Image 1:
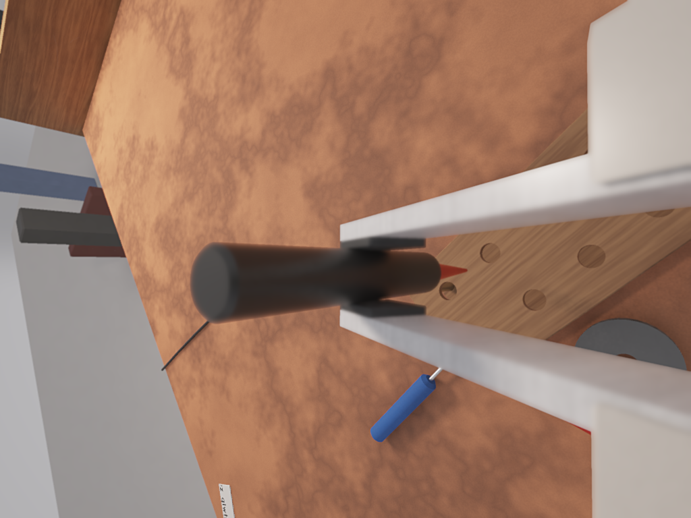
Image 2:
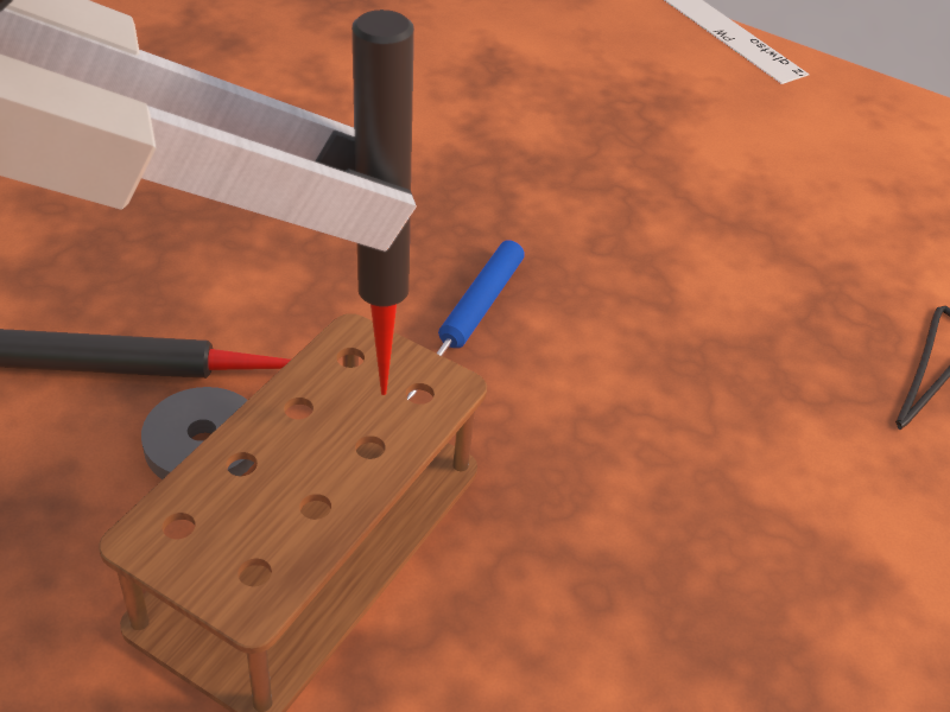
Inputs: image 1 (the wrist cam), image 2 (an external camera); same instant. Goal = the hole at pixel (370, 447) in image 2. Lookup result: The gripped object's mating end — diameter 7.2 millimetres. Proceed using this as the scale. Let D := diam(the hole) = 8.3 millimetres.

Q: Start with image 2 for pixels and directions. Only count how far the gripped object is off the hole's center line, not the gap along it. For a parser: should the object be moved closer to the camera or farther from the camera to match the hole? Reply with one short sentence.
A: It should be moved closer to the camera.
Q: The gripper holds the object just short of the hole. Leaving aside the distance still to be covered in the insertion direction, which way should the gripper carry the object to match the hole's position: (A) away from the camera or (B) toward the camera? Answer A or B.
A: B
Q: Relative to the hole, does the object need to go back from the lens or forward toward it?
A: Forward toward the lens, 8 mm.
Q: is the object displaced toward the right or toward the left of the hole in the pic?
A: toward the right
